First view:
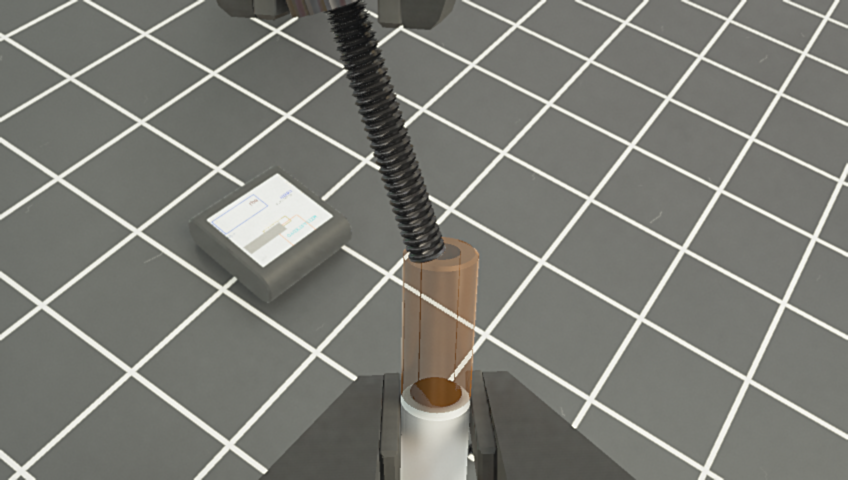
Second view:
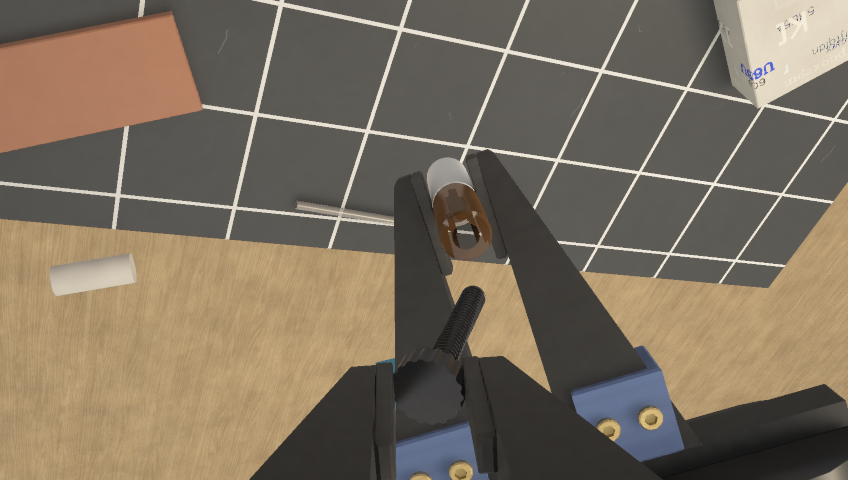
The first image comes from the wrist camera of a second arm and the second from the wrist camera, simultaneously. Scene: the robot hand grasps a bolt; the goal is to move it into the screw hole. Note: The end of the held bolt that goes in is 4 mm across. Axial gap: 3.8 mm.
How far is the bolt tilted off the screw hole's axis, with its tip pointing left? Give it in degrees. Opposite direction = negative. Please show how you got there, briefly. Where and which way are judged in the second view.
Tip at (473,296)
20 mm back along its center line: (443,358)
If it were straight, that would be at (489,350)
The difference has a component of 46.6 px left
At about 7.37 px/mm, that's 46.6 / 7.37 = 6.3 mm
Its back end leans asin(6.3 / 20) = 18° that way, so its tip points right
Answer: -18
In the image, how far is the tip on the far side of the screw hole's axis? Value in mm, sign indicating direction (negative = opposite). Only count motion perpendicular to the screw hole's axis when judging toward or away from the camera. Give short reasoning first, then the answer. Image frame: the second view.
The second view: tip at (473,296), screw hole at (466,236)
The first view: tip at (427,254), screw hole at (441,251)
Let g be the gap along the axis, d the offset away from the second view's camera, and s the offset to the right in the second view
s ≈ -1.6 mm
In the second view it looks 9.4 mm out along the axis: 0.31 g + 0.95 d + 0.02 s = 9.4
In the first view it looks -0.4 mm out along the axis: 0.9 g - 0.43 d + 0.01 s = -0.4
Solving: g = 3.7 mm, d = 8.7 mm
Answer: +8.7
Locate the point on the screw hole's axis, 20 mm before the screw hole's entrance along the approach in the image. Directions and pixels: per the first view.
(447,72)
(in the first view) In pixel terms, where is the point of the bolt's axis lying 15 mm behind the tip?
(380,113)
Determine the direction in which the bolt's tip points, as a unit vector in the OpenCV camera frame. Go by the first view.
[0.29, 0.87, 0.39]
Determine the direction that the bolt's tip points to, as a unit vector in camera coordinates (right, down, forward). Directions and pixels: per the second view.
[0.26, -0.36, 0.89]
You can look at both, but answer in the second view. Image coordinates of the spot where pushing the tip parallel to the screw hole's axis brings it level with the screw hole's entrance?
(471,287)
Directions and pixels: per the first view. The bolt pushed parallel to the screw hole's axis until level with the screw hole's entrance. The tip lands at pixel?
(427,287)
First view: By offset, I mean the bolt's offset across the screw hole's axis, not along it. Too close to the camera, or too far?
Too close.
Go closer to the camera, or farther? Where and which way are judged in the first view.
Farther.
